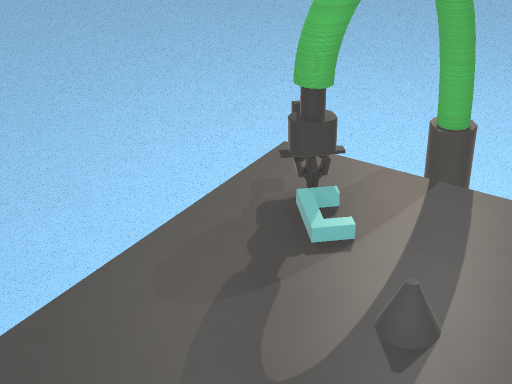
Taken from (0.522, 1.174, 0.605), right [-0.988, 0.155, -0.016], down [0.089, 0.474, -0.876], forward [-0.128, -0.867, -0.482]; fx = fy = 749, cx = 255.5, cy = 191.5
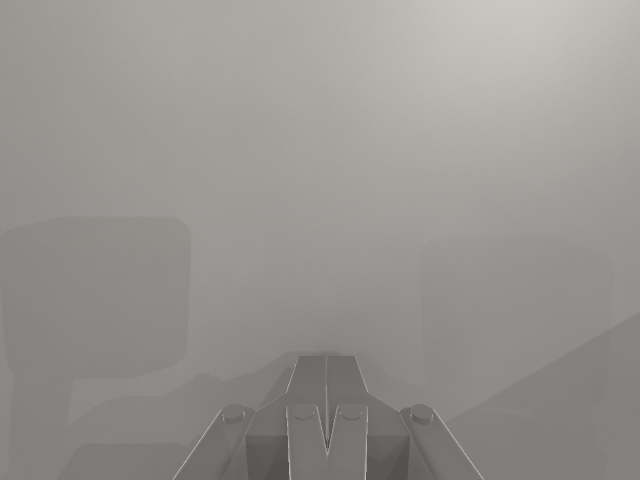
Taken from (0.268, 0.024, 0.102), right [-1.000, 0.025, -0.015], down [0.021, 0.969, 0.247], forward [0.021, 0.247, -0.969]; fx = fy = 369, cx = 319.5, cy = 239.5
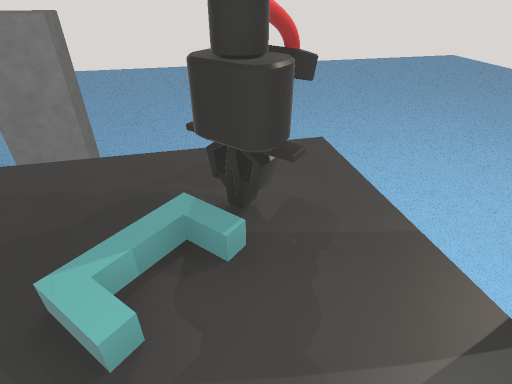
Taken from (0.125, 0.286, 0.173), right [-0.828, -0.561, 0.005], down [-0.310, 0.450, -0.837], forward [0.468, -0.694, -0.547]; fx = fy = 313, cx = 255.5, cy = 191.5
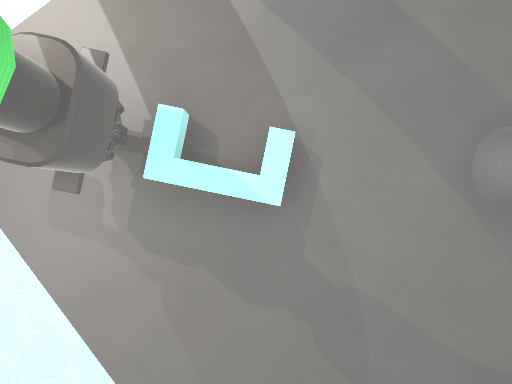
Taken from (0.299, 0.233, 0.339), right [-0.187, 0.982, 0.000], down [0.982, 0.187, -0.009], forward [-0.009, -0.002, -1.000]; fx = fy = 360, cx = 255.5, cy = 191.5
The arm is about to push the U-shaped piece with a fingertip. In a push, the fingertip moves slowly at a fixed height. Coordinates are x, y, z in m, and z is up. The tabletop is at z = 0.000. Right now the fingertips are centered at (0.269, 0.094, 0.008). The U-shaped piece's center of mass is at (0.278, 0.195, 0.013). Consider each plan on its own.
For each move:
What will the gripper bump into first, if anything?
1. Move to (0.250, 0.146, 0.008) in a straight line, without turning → The U-shaped piece
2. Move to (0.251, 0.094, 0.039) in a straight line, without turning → Nothing
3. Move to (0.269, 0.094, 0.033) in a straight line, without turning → Nothing
